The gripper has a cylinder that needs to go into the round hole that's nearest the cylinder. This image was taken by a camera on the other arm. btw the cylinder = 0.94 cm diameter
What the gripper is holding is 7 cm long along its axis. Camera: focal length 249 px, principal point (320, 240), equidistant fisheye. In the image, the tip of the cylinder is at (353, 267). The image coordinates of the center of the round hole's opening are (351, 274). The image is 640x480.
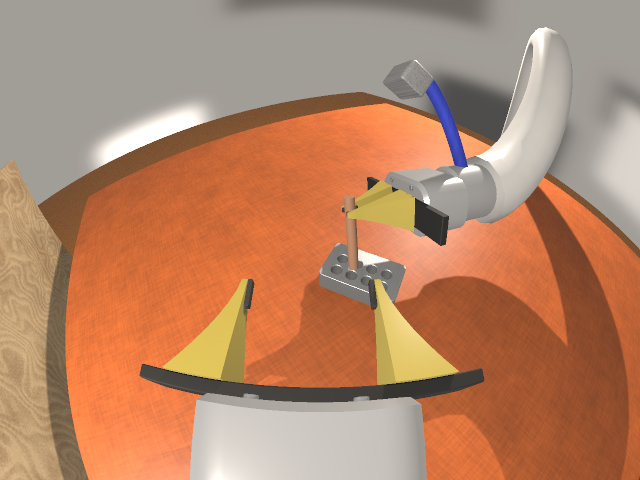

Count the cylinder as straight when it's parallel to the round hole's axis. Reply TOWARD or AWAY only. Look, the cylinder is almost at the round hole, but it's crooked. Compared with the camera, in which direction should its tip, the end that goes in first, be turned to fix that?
AWAY

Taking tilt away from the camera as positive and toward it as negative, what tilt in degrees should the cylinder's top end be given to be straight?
-17°

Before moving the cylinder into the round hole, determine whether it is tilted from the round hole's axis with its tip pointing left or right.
Right
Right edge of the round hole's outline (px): (357, 275)
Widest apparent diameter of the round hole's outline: 11 px
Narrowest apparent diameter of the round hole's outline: 9 px
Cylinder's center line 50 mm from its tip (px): (350, 218)
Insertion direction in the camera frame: [0.00, 0.71, 0.70]
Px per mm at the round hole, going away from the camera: 0.8
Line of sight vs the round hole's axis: 38°
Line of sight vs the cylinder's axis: 57°
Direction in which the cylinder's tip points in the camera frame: [0.11, 0.89, 0.44]
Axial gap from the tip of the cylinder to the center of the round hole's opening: 11.0 mm
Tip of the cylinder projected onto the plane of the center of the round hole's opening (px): (352, 274)
